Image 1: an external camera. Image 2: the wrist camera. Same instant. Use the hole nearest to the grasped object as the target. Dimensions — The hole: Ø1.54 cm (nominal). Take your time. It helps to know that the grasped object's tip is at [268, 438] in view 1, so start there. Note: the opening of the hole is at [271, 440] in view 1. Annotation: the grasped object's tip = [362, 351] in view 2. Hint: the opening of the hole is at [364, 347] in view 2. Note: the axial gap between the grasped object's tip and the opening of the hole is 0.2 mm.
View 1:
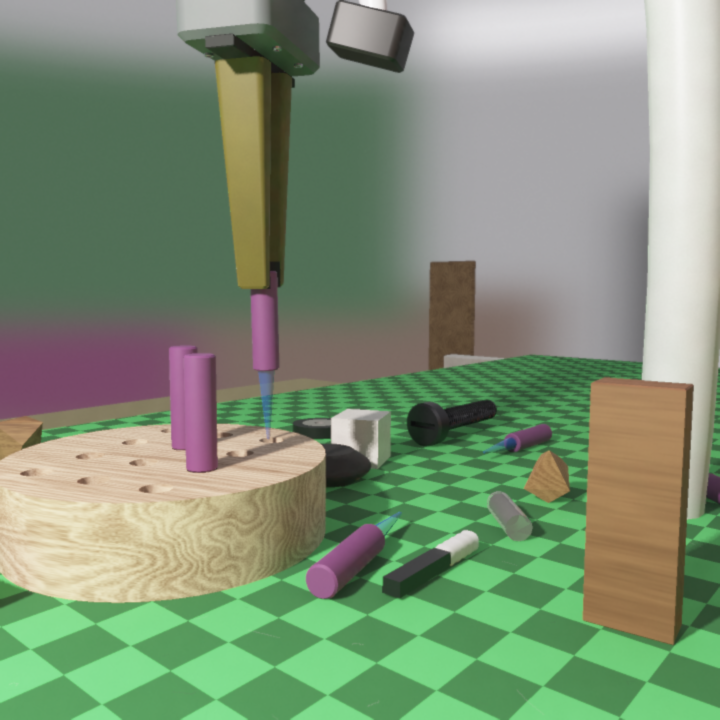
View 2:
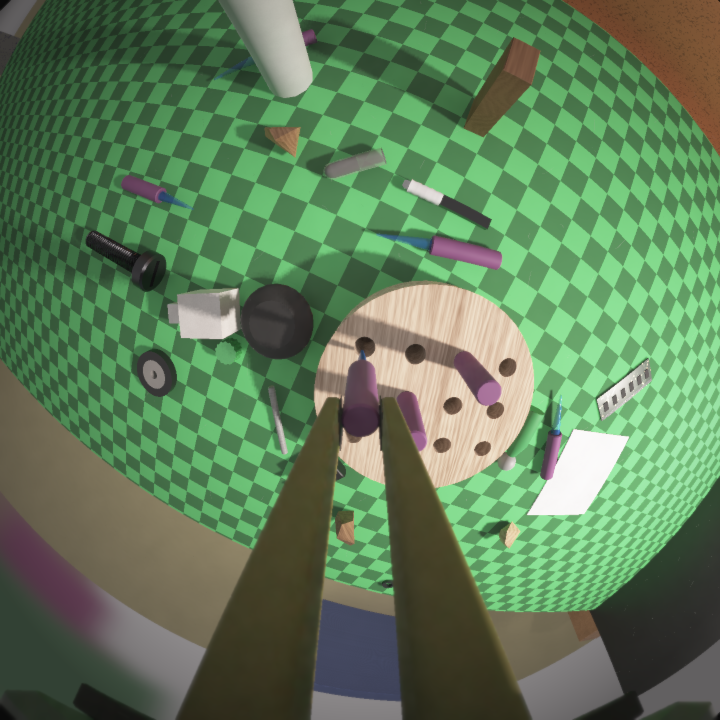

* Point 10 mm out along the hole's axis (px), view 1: [271, 423]
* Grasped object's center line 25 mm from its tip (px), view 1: [267, 398]
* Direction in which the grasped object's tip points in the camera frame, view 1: [0.01, 0.99, 0.15]
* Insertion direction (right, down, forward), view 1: [0.00, 1.00, 0.10]
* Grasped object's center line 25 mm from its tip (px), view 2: [361, 362]
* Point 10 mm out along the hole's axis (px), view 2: [363, 351]
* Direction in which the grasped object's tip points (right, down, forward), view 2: [0.00, -0.30, 0.95]
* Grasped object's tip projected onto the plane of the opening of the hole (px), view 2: [362, 351]
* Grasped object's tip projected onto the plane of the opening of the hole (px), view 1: [268, 439]
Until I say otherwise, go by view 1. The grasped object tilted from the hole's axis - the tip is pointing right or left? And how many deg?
1° right
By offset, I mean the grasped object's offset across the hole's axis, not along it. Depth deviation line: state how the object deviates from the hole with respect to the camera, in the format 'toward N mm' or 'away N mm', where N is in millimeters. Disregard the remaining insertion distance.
away 2.7 mm
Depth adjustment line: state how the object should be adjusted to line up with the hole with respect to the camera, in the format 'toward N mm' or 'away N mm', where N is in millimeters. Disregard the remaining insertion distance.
toward 2.7 mm
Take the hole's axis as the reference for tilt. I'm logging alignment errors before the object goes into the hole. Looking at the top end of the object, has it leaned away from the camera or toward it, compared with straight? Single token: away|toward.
toward
